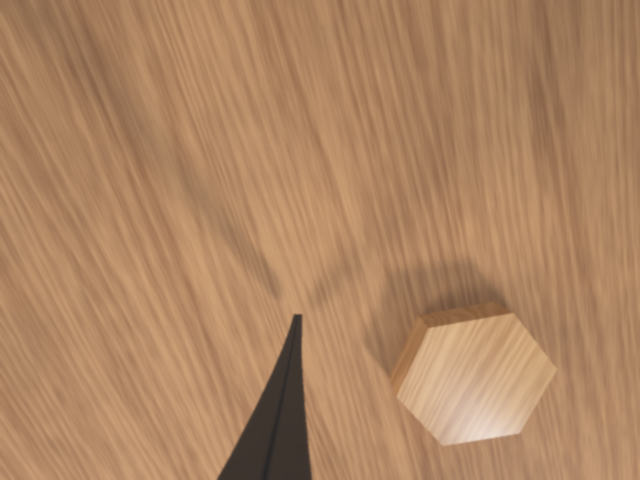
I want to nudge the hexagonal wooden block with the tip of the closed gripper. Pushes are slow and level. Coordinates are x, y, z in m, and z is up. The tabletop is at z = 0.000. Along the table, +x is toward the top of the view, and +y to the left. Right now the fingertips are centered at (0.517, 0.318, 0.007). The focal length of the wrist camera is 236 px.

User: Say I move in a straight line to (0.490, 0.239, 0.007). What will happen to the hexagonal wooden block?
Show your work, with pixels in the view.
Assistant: The push goes from (298, 322) to (445, 367).
In the view, it goes mostly right.
The center of mass is at (468, 374).
The push's line passes through the center of mass.
Pushing right, through the center of mass, slides it with almost no turn.
Answer: It slides along with almost no turn.

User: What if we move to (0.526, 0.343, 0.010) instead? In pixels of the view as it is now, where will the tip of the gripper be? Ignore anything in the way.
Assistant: (247, 309)
